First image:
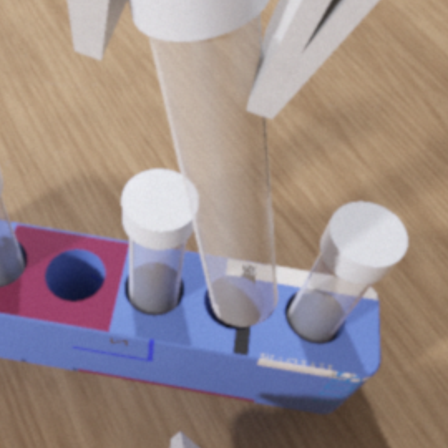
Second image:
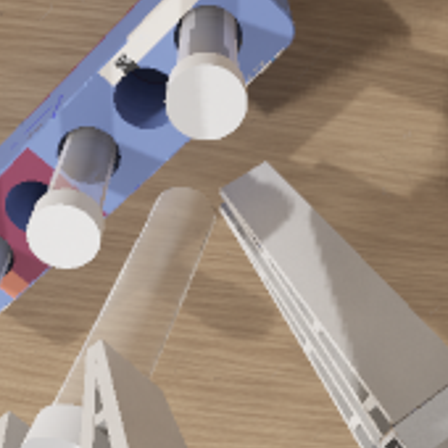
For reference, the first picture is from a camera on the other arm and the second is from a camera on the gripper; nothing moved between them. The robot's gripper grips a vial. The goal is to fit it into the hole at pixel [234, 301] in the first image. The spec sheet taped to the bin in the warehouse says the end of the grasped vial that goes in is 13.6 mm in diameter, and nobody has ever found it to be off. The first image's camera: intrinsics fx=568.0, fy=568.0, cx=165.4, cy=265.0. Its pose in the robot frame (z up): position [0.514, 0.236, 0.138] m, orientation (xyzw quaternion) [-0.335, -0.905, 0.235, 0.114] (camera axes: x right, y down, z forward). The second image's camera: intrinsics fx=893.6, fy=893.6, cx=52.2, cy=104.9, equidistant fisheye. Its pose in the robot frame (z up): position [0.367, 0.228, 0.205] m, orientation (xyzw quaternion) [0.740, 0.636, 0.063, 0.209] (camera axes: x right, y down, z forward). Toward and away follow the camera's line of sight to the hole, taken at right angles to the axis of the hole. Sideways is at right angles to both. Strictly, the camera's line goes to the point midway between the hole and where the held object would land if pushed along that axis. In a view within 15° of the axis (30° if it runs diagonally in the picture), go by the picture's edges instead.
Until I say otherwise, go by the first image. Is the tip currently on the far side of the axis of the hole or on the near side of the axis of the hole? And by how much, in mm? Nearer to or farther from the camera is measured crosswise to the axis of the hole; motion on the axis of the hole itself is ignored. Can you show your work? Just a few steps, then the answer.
The first image: tip at [244, 300], hole at [234, 301]
The second image: tip at [186, 209], hole at [146, 98]
Let g be the gap along the axis, d the offset away from the first image's camera, and s the offset to the right in the first image
s ≈ 2.2 mm
In the first image it looks 1.0 mm out along the axis: 0.47 g + 0.88 d - 0.01 s = 1.0
In the second image it looks 22.1 mm out along the axis: 0.39 g - 0.64 d - 0.66 s = 22.1
Solving: g = 33.2 mm, d = -16.6 mm
Answer: Near side, 16.6 mm
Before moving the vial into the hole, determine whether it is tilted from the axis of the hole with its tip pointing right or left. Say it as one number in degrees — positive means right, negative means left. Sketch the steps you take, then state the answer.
Tip at [244, 300]
50 mm back along its center line: [216, 107]
If it were straight, that would be at [309, 130]
The difference has a component of 96.4 px left
At about 7.39 px/mm, that's 96.4 / 7.39 = 13.0 mm
Its rear end leans asin(13.0 / 50) = 15° that way, so its tip points right
Answer: 15
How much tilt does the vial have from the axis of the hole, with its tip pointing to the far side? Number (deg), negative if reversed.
-1
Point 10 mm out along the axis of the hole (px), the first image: [240, 284]
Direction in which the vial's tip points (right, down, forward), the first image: [0.19, 0.58, 0.79]
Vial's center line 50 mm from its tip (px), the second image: [112, 371]
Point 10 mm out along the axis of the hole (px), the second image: [143, 114]
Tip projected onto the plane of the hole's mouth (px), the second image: [191, 144]
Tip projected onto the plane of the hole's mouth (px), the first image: [223, 358]
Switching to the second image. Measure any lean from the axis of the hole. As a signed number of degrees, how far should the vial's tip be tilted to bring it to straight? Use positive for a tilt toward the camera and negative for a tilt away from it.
-10°
